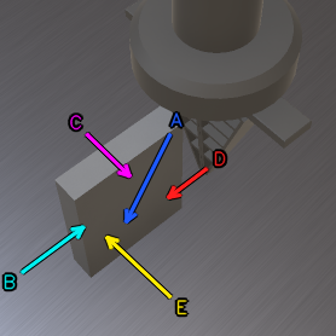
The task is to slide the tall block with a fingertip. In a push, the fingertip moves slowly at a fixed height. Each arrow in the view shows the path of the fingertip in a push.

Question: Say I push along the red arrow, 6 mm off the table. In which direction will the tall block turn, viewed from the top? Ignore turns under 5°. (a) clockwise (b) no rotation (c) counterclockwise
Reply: b
